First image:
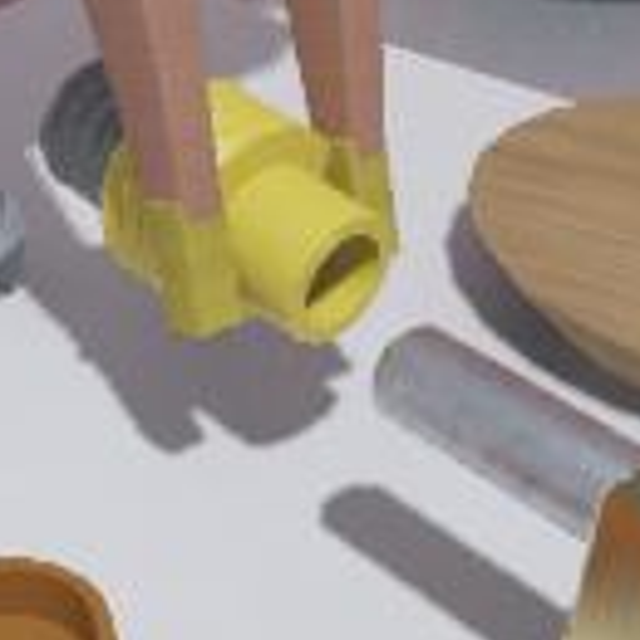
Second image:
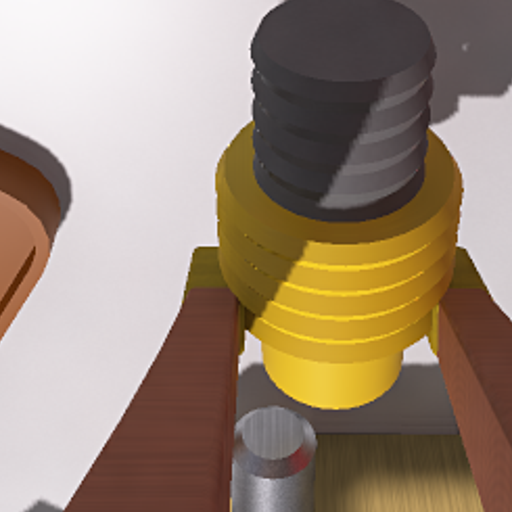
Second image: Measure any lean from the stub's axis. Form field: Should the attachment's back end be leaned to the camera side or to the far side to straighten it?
The back end should be leaned 3° to the far side.
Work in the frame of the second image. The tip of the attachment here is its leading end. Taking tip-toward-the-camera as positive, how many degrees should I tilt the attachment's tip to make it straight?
3 degrees
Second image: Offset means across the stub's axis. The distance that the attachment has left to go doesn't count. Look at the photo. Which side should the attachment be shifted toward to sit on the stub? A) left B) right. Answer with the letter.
A
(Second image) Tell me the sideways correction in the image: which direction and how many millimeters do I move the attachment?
Left, 9 mm
